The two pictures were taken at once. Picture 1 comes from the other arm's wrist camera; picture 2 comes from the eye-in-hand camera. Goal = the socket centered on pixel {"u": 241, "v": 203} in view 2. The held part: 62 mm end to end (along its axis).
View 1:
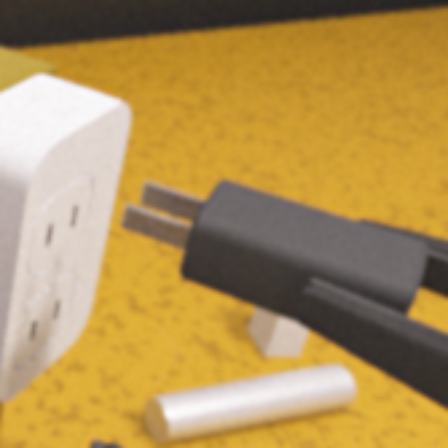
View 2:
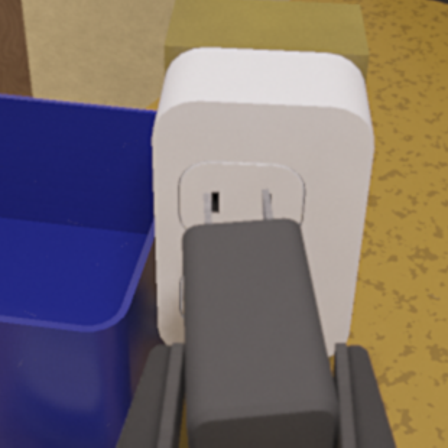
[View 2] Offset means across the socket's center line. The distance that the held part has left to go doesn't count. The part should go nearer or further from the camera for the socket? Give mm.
Further, 15.0 mm.
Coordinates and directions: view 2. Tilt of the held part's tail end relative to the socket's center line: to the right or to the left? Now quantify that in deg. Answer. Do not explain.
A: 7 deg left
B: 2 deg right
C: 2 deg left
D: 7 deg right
D
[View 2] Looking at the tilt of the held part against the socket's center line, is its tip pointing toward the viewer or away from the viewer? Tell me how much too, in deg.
0 deg
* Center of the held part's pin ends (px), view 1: [133, 203]
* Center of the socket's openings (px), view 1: [62, 225]
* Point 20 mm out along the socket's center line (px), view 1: [129, 255]
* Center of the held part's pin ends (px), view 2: [236, 201]
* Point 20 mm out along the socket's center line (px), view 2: [237, 259]
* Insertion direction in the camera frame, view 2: [0.00, -0.52, 0.85]
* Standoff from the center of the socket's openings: 18.2 mm
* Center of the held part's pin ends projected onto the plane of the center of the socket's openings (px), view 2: [239, 153]
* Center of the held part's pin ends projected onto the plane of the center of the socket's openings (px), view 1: [69, 177]
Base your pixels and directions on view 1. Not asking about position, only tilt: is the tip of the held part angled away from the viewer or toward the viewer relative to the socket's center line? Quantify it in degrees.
Toward, 6 deg
